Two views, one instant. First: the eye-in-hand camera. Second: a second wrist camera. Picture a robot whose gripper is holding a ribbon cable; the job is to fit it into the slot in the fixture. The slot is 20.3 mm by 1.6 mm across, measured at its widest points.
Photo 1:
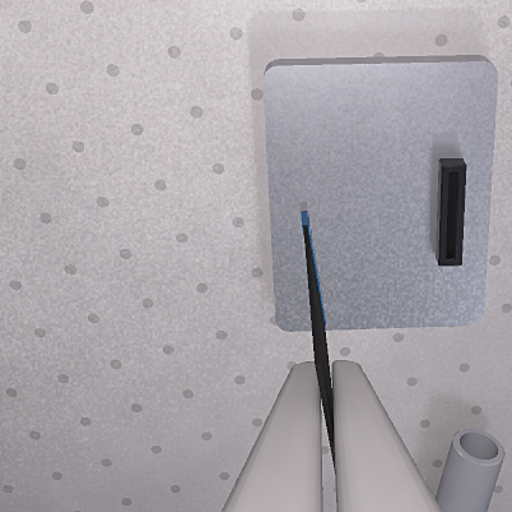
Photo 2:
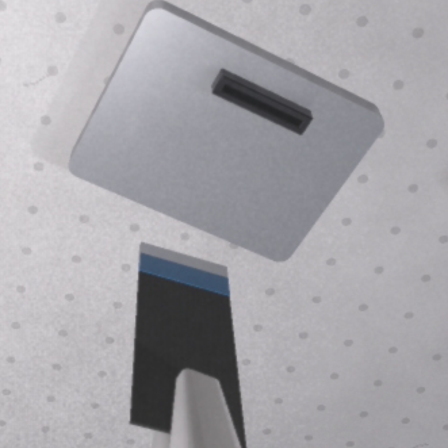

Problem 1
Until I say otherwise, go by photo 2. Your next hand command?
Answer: Swing the ribbon cable's tail end 2 degrees further from the camera, pivoting on its tip. Roll it 7 degrees clockwise, as seen from its tail end. Move the ribbon cable 20.3 mm to the right and 22.8 mm nearer to the camera. Then slide it straight in.

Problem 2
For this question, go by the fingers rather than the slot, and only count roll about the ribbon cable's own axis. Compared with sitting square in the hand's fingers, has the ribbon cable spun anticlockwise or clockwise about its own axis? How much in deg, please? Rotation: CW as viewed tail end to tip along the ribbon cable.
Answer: anticlockwise, 7 degrees
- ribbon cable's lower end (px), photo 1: [311, 250]
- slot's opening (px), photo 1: [452, 217]
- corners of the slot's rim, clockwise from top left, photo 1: [450, 173], [458, 173], [454, 259], [447, 259]
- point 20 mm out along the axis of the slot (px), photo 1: [469, 260]
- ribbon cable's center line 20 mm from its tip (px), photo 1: [317, 306]
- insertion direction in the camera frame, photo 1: [-0.04, -0.37, 0.93]
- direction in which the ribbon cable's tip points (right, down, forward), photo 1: [-0.09, -0.37, 0.93]
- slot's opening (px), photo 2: [263, 106]
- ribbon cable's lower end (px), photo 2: [183, 256]
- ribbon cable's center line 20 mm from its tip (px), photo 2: [185, 316]
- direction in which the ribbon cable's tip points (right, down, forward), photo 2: [-0.02, -0.44, 0.90]
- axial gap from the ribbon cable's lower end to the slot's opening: 23.4 mm
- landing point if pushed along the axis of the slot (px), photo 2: [183, 196]
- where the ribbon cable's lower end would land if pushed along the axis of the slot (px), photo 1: [311, 200]

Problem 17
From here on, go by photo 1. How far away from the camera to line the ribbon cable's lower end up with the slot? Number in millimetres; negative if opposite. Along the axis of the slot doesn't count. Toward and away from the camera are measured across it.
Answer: 10.4
